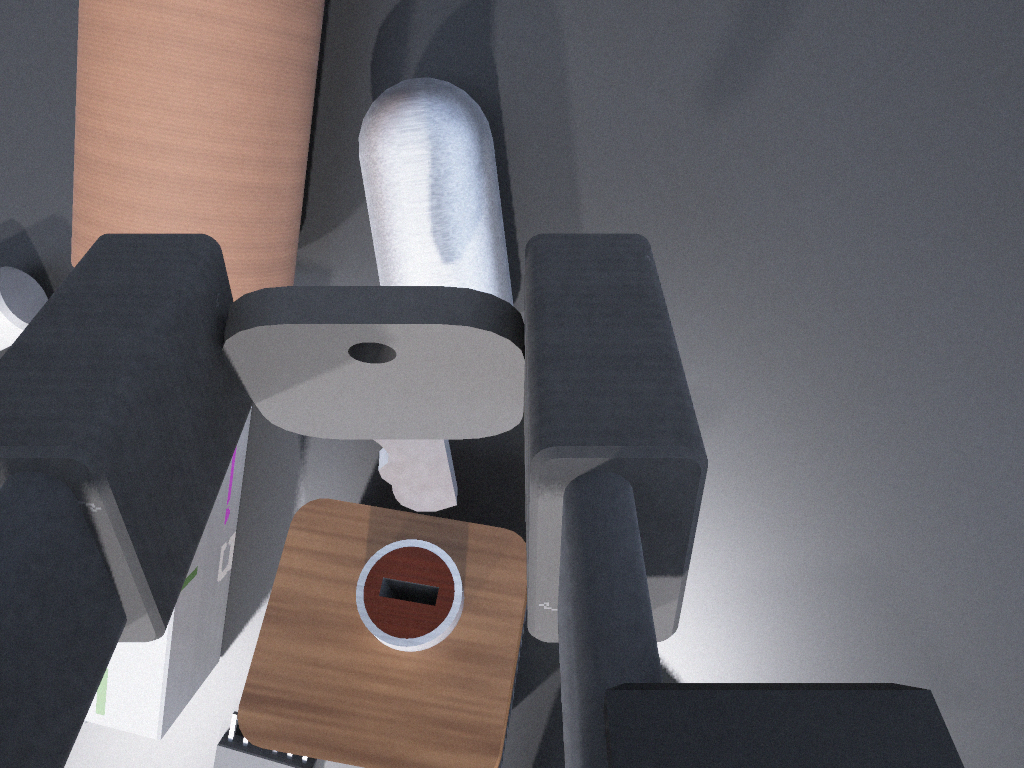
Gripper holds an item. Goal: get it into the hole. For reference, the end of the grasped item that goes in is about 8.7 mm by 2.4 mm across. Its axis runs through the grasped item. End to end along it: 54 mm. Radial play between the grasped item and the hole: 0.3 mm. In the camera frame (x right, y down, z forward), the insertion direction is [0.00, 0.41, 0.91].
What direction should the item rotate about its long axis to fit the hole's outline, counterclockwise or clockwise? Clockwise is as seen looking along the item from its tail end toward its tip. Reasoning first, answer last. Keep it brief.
Across its tip, its midline runs from (417, 502) to (436, 502)
Matched to the hole, that would run from (417, 501) to (436, 504)
So it's rolled about 10° counterclockwise
Answer: Clockwise
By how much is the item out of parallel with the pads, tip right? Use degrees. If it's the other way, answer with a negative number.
0
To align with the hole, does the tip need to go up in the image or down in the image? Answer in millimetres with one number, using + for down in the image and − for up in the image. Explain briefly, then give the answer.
Tip at (426, 502), hole at (409, 591)
Gap along the axis ≈ 26.2 mm
Pushed straight in, it lands at (441, 548)
Its miss has a component of 43.3 px up in the image
Scale that way ≈ 6.17 px/mm
Offset = 43.3 / 6.17 = 7.0 mm
Answer: 7.0
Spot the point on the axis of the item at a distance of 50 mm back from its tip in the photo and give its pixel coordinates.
(372, 331)
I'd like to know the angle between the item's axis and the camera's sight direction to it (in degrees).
17°
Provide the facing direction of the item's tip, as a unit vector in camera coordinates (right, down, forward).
[0.00, 0.41, 0.91]
